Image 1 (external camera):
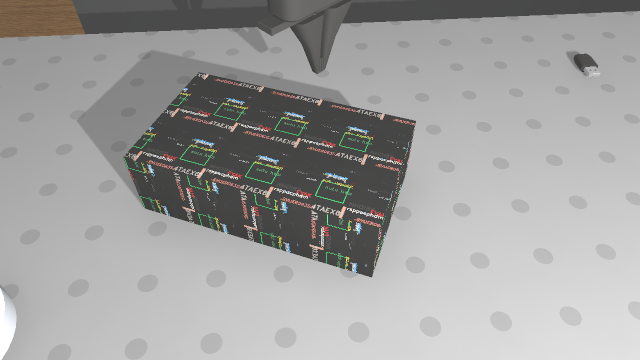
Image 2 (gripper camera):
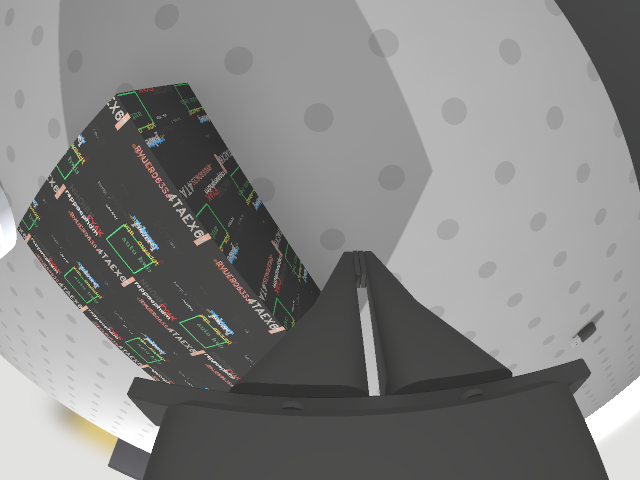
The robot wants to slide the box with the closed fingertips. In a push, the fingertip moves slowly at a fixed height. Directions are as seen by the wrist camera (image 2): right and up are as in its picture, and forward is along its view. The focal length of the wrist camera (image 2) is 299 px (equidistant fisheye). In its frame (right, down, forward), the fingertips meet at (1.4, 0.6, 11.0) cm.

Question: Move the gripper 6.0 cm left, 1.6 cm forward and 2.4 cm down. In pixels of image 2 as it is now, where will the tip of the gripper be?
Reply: (217, 308)

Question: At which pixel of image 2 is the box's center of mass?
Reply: (192, 294)

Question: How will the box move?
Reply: It slides along with almost no turn.

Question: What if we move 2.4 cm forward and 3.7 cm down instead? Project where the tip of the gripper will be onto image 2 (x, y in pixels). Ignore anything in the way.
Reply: (349, 332)

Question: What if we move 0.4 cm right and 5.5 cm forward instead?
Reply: (352, 251)
